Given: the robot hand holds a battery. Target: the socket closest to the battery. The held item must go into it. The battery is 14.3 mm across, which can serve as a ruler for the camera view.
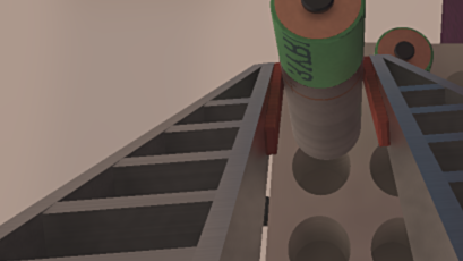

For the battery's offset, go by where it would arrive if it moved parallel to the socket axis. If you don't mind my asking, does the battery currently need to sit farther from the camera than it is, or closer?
farther
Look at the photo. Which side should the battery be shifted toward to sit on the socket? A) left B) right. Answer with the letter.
A
